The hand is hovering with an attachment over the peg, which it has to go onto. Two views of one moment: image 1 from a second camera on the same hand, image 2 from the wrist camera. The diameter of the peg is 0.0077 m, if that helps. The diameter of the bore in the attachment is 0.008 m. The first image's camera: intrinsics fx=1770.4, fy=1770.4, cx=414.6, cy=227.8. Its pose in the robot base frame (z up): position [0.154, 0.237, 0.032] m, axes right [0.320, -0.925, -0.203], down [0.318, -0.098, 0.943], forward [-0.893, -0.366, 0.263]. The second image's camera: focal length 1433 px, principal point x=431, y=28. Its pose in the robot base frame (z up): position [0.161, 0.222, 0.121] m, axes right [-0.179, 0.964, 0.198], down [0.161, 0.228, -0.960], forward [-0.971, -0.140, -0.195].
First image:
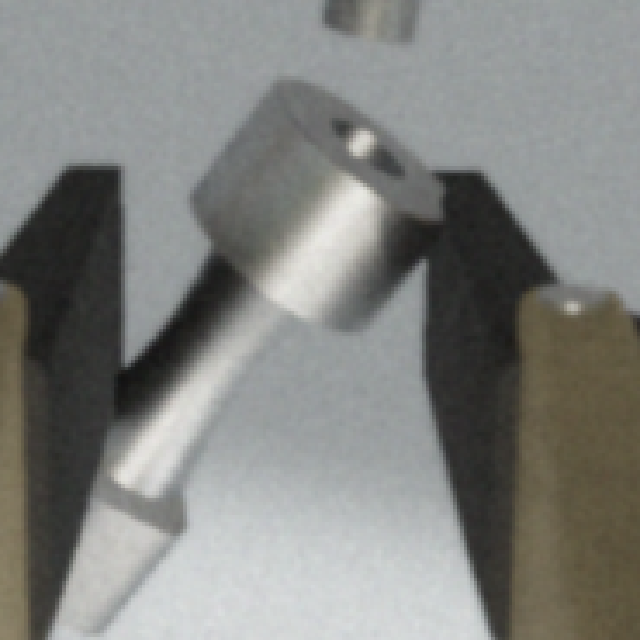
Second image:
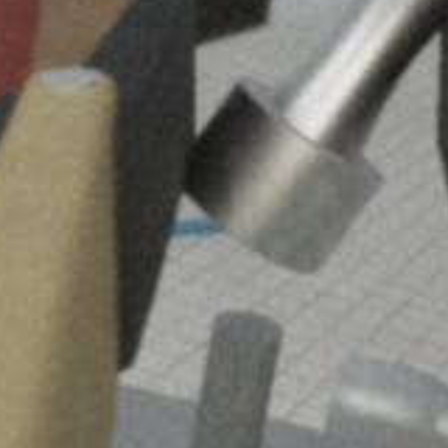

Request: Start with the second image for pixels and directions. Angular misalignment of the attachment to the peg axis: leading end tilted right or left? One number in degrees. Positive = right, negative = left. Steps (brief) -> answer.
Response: Leading end at x=245, y=220
20 mm back along its center line: x=352, y=73
If it were straight, that would be at x=278, y=45
The difference has a component of 79.1 px right
At about 9.32 px/mm, that's 79.1 / 9.32 = 8.5 mm
Its rear end leans asin(8.5 / 20) = 25° that way, so its leading end points left
Final answer: -25
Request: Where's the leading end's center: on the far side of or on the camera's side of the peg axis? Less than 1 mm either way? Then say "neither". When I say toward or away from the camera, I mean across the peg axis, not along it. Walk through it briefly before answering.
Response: The second image: leading end at x=245, y=220, peg at x=248, y=325
The first image: leading end at x=367, y=148, peg at x=366, y=31
Let g be the gap along the axis, d the offset away from the second image's camera, and s the offset to the right in the second image
s ≈ -2.4 mm
In the second image it looks 11.0 mm out along the axis: 0.91 g + 0.41 d = 11.0
In the first image it looks 9.6 mm out along the axis: 0.99 g - 0.16 d + 0.02 s = 9.6
Solving: g = 10.4 mm, d = 3.8 mm
Final answer: far side
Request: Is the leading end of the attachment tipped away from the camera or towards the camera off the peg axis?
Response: towards
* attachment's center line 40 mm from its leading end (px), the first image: x=105, y=482
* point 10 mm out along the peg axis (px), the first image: x=343, y=149
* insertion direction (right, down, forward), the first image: [0.20, -0.94, -0.26]
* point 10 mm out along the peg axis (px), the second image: x=264, y=239
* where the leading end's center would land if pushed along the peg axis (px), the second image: x=229, y=308
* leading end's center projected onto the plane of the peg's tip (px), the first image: x=392, y=29
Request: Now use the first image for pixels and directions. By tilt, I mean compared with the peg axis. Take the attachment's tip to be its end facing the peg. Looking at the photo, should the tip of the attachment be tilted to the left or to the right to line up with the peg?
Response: To the left.
